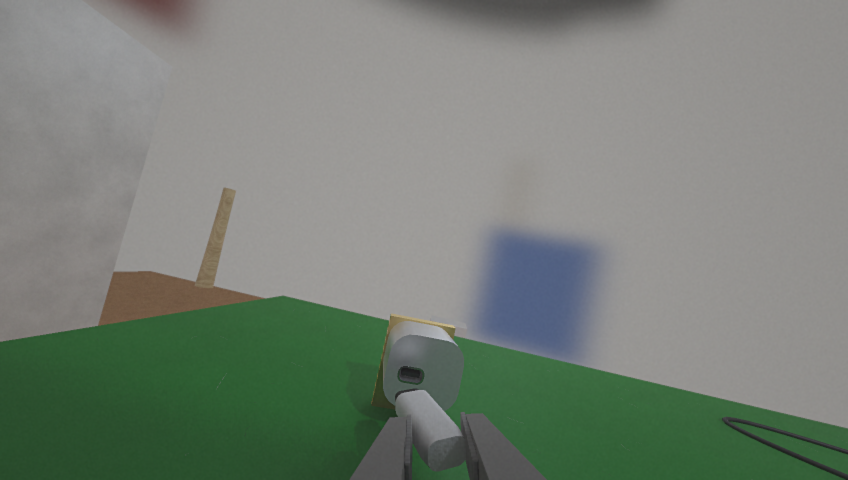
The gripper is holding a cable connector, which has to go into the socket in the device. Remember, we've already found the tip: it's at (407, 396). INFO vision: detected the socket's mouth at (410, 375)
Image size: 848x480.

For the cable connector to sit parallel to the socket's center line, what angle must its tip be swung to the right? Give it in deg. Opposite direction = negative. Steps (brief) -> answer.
Tip at (407, 396)
30 mm back along its center line: (430, 429)
If it were straight, that would be at (414, 434)
The difference has a component of 17.2 px to the right
At about 2.86 px/mm, that's 17.2 / 2.86 = 6.0 mm
Its back end leans asin(6.0 / 30) = 12° that way, so its tip points to the left
Final answer: 12
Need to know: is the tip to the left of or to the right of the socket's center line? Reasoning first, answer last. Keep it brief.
Tip at (407, 396), socket at (410, 375)
Gap along the axis ≈ 19.4 mm
Pushed straight in, it lands at (404, 379)
Its miss has a component of 7.1 px to the left
Scale that way ≈ 2.0 px/mm
Offset = 7.1 / 2.0 = 3.6 mm
Final answer: left
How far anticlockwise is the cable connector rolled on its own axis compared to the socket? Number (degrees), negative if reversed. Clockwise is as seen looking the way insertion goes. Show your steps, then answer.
Across its tip, its midline runs from (394, 399) to (419, 394)
Matched to the socket, that would run from (395, 395) to (419, 397)
So it's rolled about 14° anticlockwise
Final answer: 14
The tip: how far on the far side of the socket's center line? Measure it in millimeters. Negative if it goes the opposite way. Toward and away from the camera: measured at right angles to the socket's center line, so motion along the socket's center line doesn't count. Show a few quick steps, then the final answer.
Tip at (407, 396), socket at (410, 375)
Gap along the axis ≈ 19.4 mm
Pushed straight in, it lands at (404, 379)
Its miss has a component of 2.5 px further from the camera
Scale that way ≈ 1.99 px/mm
Offset = 2.5 / 1.99 = 1.3 mm
Final answer: 1.3
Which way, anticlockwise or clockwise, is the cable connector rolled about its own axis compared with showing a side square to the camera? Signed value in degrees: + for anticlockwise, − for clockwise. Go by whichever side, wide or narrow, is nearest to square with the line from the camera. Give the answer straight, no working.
-33
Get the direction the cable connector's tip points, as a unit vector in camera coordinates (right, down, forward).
[-0.32, 0.08, 0.94]
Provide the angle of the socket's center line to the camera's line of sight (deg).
21°
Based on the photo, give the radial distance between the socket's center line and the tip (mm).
3.8 mm
